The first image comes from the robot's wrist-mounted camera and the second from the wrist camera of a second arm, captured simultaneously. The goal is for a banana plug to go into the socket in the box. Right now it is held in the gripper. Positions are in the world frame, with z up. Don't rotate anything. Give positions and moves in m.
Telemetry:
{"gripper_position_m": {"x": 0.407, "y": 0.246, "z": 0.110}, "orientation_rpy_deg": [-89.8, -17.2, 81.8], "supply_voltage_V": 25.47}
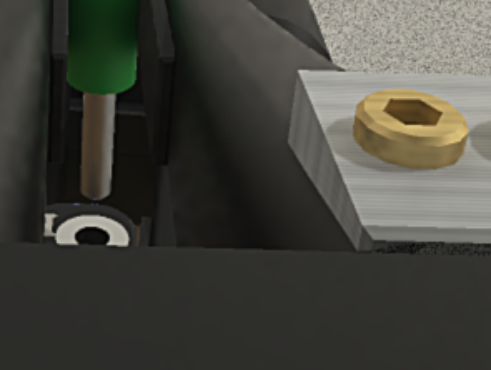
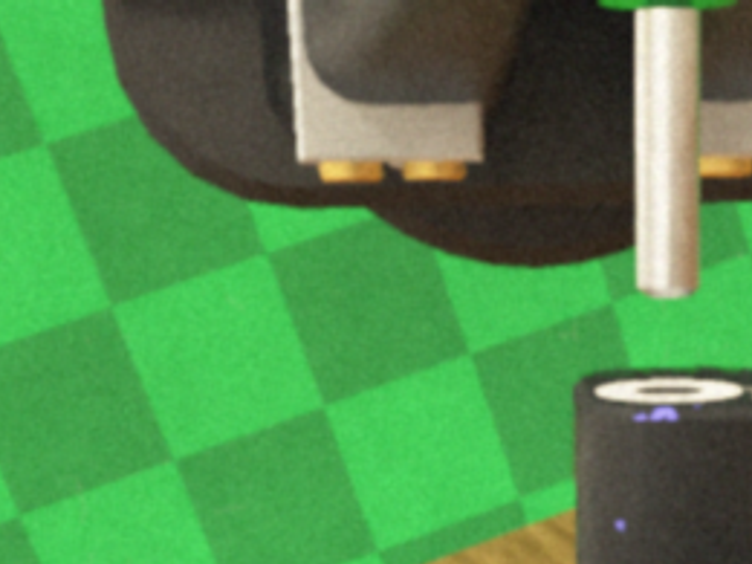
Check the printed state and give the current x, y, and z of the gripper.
{"x": 0.407, "y": 0.246, "z": 0.110}
